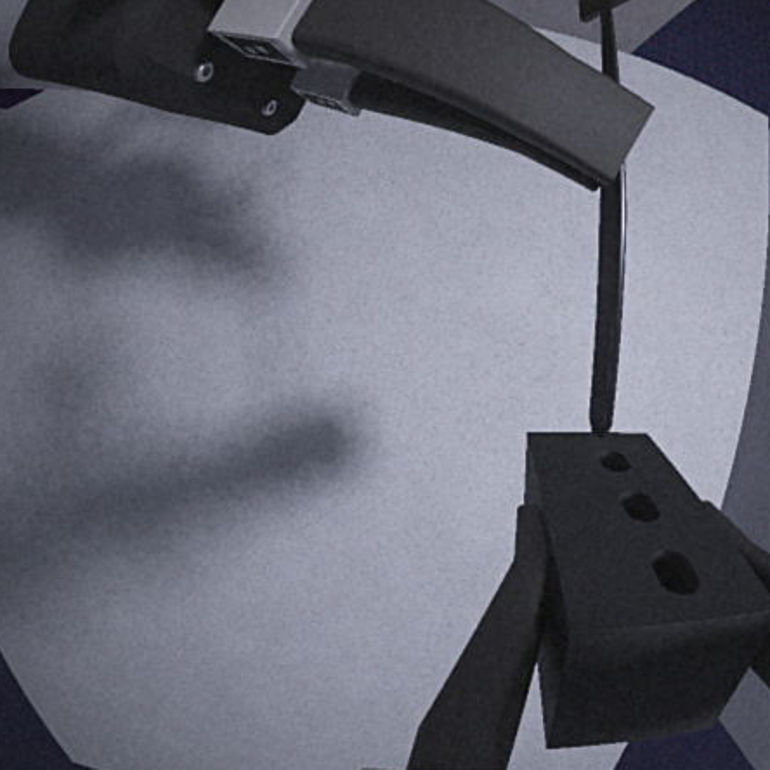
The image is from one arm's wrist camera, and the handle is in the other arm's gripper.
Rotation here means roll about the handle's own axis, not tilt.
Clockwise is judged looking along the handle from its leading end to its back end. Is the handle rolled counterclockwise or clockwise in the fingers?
clockwise
